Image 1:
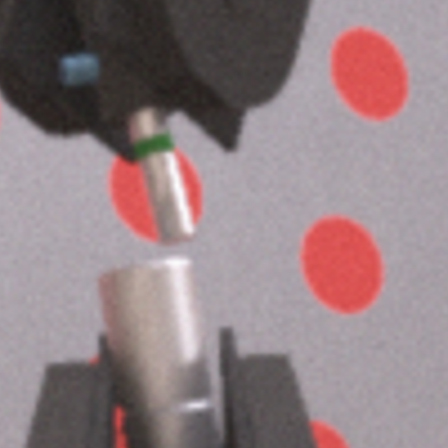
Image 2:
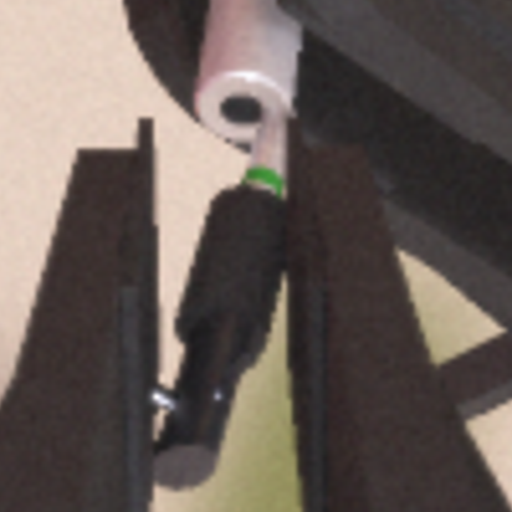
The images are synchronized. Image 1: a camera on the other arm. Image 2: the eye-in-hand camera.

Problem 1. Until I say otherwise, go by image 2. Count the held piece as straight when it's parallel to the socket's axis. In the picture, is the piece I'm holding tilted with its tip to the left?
No
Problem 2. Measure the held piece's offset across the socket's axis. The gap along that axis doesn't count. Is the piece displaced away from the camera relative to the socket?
No
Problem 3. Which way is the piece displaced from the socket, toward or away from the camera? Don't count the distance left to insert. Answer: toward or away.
toward
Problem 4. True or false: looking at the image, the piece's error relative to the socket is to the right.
True
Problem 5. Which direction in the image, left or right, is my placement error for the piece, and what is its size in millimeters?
Right, 3.4 mm
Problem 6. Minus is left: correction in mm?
-3.4 mm
